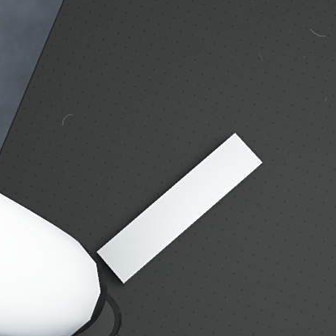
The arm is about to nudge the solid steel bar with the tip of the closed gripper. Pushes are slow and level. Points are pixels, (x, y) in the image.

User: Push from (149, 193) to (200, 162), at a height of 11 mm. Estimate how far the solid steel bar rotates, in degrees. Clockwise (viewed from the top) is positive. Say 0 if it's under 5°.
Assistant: 0
